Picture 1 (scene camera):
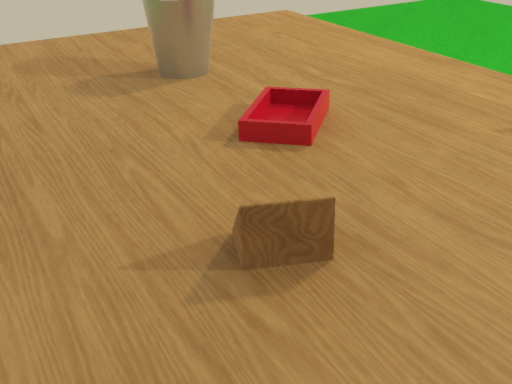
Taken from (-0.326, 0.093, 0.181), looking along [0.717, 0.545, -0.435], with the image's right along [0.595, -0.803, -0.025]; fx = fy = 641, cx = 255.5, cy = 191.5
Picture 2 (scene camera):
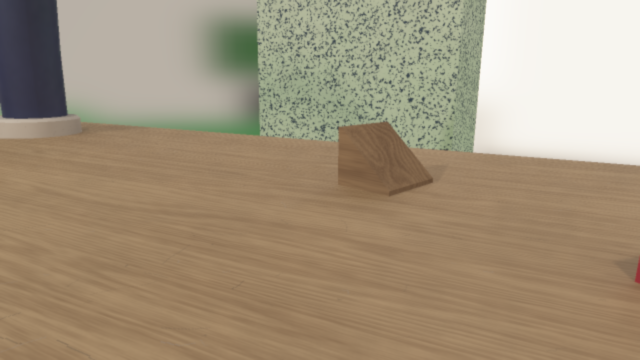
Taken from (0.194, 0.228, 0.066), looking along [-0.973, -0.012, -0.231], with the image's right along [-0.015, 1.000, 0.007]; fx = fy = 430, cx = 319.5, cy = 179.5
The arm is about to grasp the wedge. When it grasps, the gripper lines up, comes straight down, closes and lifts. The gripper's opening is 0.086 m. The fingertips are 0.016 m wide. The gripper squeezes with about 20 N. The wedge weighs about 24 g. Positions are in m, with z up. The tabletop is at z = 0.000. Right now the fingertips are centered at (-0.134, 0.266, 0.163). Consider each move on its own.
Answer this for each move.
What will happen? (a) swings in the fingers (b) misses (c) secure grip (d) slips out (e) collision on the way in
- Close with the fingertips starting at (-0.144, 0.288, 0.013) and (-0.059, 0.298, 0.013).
d
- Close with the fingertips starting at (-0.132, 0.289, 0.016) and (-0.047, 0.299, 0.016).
d
